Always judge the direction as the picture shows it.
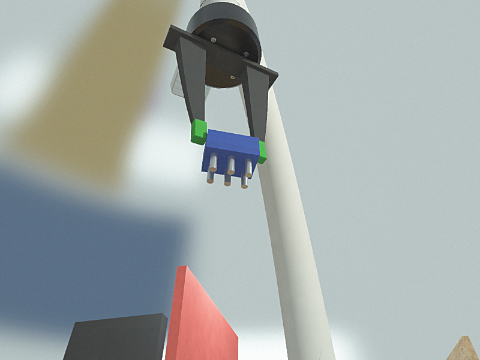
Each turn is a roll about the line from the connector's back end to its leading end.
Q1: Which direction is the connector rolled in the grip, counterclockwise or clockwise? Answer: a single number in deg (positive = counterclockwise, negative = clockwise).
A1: 16
